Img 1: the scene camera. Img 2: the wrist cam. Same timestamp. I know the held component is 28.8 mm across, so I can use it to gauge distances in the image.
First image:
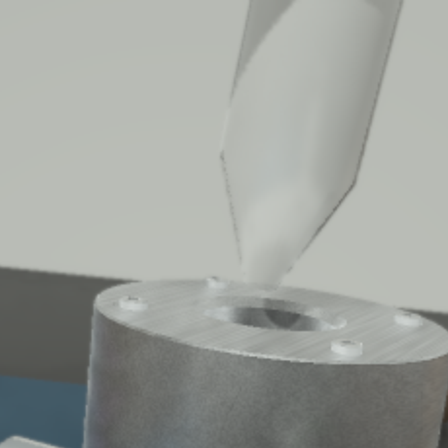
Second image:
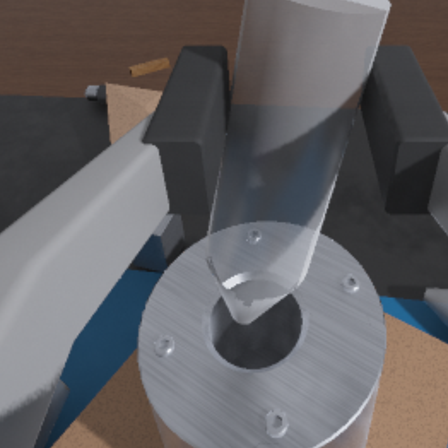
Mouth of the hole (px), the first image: x=269, y=312
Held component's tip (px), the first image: x=260, y=284
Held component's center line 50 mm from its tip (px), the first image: x=315, y=46
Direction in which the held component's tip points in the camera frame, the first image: [-0.19, 0.85, 0.49]
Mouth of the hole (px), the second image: x=255, y=316
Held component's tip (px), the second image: x=243, y=313
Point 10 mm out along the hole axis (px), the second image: x=254, y=297
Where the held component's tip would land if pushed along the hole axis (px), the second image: x=244, y=323
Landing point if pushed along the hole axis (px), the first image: x=257, y=308

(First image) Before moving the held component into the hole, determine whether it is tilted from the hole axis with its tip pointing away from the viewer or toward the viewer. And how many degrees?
Away, 11 degrees

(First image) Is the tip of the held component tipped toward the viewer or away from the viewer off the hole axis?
Away

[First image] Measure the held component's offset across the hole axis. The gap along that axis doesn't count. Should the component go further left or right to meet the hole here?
right

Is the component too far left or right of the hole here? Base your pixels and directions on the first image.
left

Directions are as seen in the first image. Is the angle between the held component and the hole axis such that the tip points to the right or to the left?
Left

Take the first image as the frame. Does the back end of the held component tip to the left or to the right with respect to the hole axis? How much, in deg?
Right, 6 degrees

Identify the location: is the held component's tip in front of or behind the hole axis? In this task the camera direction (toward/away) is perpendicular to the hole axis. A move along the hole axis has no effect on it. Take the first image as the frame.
Behind

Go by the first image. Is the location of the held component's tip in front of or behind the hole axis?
Behind

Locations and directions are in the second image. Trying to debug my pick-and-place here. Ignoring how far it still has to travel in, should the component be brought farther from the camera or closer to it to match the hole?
Farther

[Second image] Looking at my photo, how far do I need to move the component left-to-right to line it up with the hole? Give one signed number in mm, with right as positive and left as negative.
+3.6 mm
